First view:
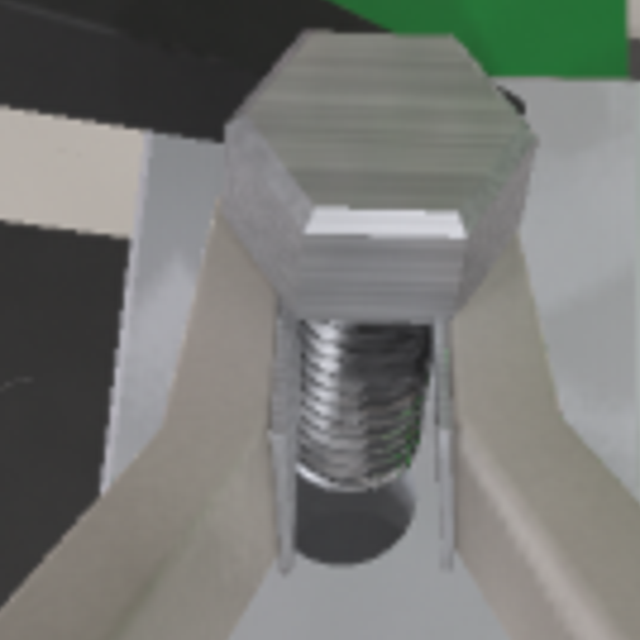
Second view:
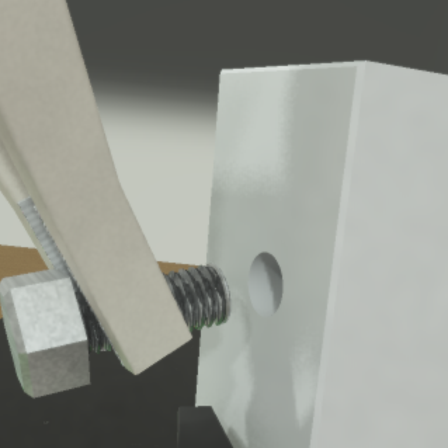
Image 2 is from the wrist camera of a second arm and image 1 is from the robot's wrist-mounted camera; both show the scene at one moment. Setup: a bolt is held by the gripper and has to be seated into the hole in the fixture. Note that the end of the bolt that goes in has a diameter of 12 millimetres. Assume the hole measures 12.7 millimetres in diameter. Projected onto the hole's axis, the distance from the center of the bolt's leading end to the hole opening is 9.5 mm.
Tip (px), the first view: (349, 435)
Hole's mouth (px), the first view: (342, 496)
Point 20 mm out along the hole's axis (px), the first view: (332, 398)
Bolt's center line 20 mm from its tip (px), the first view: (365, 284)
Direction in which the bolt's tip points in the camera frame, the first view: [-0.08, 0.62, 0.78]
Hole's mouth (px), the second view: (264, 284)
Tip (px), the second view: (219, 293)
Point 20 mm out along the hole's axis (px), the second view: (170, 288)
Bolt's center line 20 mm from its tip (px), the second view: (116, 315)
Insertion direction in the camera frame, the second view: [0.86, -0.06, 0.51]
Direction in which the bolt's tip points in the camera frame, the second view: [0.90, -0.22, 0.38]
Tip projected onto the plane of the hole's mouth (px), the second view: (261, 291)
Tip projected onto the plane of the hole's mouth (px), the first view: (353, 480)
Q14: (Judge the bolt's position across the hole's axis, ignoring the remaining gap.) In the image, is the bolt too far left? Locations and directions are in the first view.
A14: No
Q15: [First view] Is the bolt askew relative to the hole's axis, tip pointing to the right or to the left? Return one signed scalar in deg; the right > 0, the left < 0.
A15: -7
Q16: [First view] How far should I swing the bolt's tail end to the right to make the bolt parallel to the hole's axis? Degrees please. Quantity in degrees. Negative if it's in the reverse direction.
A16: -7
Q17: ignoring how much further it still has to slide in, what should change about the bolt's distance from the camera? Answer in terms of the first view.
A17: make it closer
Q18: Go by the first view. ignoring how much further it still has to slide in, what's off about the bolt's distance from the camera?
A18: it's too far
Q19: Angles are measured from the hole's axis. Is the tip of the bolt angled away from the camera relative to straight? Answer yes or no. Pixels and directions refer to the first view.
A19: no
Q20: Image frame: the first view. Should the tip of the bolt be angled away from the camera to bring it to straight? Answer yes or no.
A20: yes
